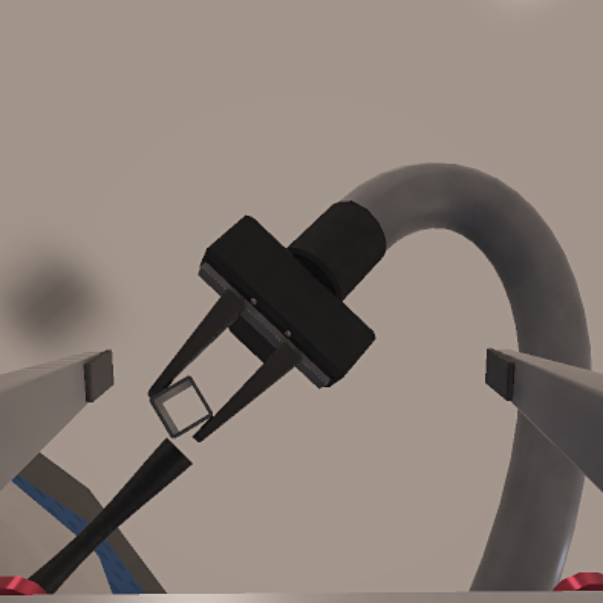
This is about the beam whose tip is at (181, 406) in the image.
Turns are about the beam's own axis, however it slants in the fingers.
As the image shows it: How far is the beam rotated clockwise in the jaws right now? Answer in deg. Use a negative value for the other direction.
16

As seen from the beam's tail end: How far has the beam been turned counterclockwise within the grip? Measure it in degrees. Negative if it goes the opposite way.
16

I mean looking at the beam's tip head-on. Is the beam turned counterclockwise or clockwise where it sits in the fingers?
Clockwise
